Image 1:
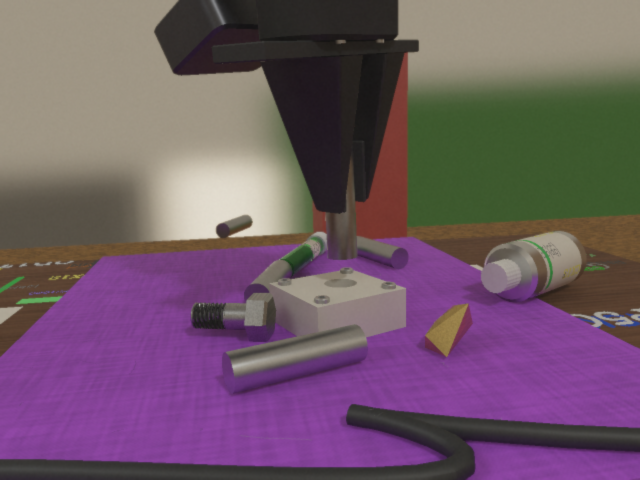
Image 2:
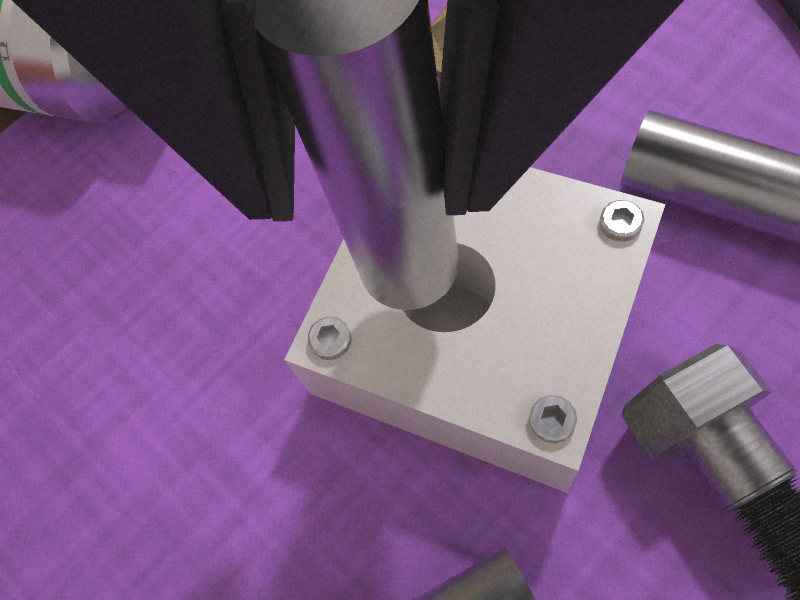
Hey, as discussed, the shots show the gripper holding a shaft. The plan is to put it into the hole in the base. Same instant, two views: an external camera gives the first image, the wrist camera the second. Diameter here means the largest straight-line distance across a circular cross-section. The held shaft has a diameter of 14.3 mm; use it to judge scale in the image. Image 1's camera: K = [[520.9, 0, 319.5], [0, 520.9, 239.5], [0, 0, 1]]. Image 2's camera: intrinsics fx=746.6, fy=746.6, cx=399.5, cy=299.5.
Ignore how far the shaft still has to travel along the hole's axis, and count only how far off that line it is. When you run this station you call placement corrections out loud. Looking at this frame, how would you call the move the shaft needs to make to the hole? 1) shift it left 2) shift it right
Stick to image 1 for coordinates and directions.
1
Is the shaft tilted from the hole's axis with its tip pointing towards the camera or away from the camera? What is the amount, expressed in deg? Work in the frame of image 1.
Towards, 1°
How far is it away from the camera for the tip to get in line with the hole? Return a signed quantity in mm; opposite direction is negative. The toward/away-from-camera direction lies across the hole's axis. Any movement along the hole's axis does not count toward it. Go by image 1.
-5
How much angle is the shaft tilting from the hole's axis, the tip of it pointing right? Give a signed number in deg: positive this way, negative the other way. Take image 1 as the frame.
1
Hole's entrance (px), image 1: (340, 283)
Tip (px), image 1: (342, 256)
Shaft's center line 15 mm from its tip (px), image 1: (341, 225)
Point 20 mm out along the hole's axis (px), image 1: (339, 241)
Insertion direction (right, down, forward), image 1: [0.03, 0.98, 0.19]
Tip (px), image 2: (408, 263)
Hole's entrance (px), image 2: (445, 286)
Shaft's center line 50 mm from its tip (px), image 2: (339, 3)
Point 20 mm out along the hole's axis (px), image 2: (435, 222)
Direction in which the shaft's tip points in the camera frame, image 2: [0.12, 0.37, 0.92]
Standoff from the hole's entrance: 12 mm
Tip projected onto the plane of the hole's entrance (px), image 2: (416, 296)
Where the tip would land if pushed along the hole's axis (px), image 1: (343, 280)
